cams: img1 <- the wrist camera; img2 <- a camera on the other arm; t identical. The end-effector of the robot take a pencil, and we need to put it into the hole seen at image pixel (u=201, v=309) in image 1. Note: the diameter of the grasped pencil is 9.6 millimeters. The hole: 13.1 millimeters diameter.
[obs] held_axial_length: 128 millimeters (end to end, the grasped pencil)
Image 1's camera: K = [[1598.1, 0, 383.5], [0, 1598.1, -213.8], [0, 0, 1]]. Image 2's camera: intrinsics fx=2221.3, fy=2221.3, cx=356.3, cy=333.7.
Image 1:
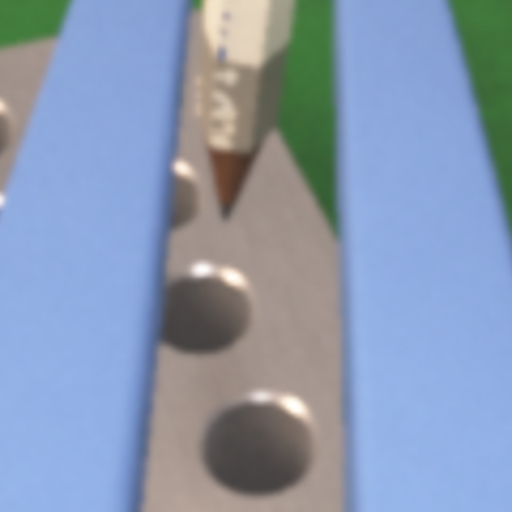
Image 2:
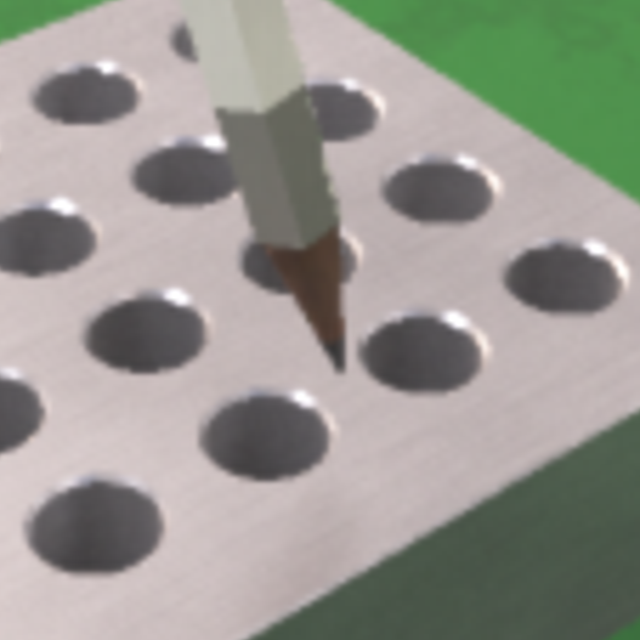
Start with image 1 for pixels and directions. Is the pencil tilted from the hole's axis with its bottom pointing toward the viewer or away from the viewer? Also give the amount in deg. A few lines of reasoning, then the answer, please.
If it were straight, the pencil would be seen about 45° from end-on
It's seen about 31° from end-on
Its back end leans 45 - 31 = 14° toward the viewer, so its bottom points away from the viewer
So: Away, 14°
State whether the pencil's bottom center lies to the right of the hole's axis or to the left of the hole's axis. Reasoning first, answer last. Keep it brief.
Bottom at (225, 218), hole at (201, 309)
Gap along the axis ≈ 8.9 mm
Pushed straight in, it lands at (224, 267)
Its miss has a component of 21.6 px to the right
Scale that way ≈ 7.79 px/mm
Offset = 21.6 / 7.79 = 2.8 mm
So: Right
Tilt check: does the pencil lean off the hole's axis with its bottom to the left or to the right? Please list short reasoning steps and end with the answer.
Bottom at (225, 218)
30 mm back along its center line: (240, 79)
If it were straight, that would be at (230, 34)
The difference has a component of 11.3 px to the right
At about 8.57 px/mm, that's 11.3 / 8.57 = 1.3 mm
Its back end leans asin(1.3 / 30) = 2° that way, so its bottom points to the left
So: Left
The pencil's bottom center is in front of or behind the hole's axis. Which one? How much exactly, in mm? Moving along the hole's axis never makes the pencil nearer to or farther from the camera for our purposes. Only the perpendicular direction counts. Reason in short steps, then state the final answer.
Image 1: bottom at (225, 218), hole at (201, 309)
Image 2: bottom at (341, 369), hole at (267, 432)
Let g be the gap along the axis, d the offset away from image 1's camera, and s the offset to the right in image 1
s ≈ 2.8 mm
In image 1 it looks 11.1 mm out along the axis: 0.67 g + 0.75 d - 0.01 s = 11.1
In image 2 it looks 7.4 mm across the axis (right is positive): 0.95 d + 0.31 s = 7.4
Solving: g = 8.9 mm, d = 6.9 mm
So: Behind, 6.9 mm
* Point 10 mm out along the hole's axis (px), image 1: (202, 253)
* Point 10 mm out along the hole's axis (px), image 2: (266, 358)
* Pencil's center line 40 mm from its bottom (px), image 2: (252, 68)
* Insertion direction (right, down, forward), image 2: [-0.02, 0.77, 0.64]
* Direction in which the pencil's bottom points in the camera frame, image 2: [0.19, 0.67, 0.72]
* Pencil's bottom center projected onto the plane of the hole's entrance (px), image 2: (339, 435)
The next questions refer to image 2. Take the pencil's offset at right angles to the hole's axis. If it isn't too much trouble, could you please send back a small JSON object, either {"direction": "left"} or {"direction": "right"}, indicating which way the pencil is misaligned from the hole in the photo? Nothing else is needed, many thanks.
{"direction": "right"}
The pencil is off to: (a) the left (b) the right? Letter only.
b
